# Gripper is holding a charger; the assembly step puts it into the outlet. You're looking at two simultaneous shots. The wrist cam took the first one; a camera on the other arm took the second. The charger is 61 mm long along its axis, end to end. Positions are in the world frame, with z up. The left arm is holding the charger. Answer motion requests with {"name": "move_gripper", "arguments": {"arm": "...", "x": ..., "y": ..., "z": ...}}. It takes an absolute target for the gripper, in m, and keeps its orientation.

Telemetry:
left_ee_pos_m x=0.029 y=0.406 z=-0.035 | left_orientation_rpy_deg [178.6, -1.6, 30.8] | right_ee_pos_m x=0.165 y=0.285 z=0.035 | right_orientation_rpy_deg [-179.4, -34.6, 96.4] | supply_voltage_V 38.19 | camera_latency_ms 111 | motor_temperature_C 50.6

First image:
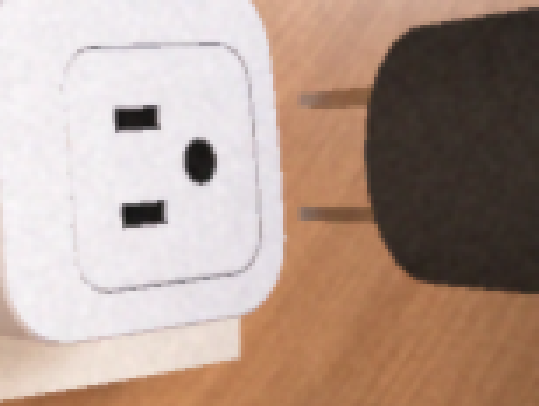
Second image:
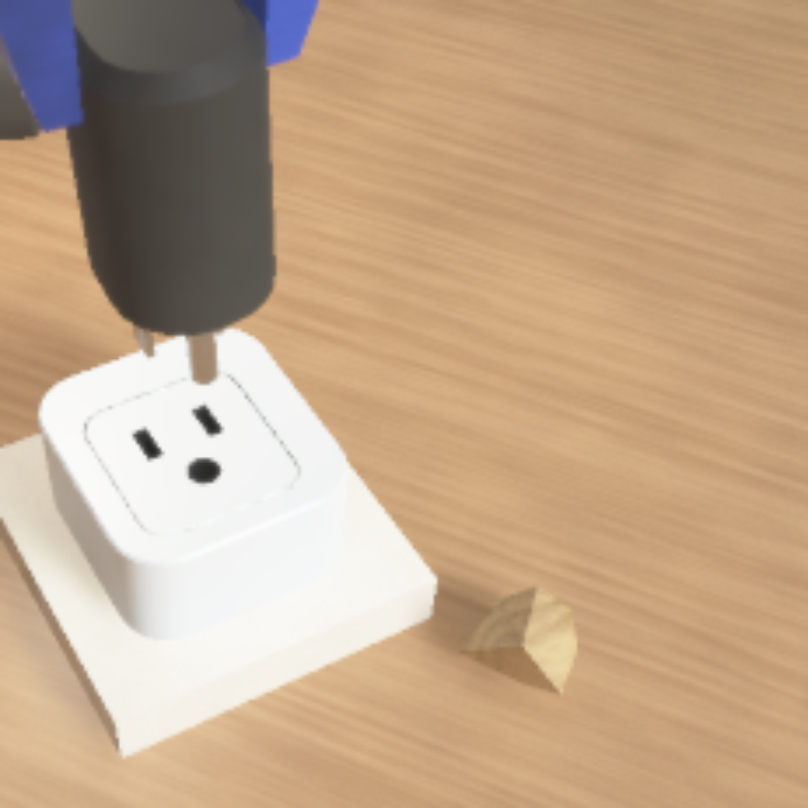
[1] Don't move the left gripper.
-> {"name": "move_gripper", "arguments": {"arm": "left", "x": 0.029, "y": 0.406, "z": -0.035}}

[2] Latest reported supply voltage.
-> 38.19 V

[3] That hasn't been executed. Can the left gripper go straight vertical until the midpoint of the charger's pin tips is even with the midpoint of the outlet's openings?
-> {"name": "move_gripper", "arguments": {"arm": "left", "x": 0.029, "y": 0.406, "z": -0.064}}
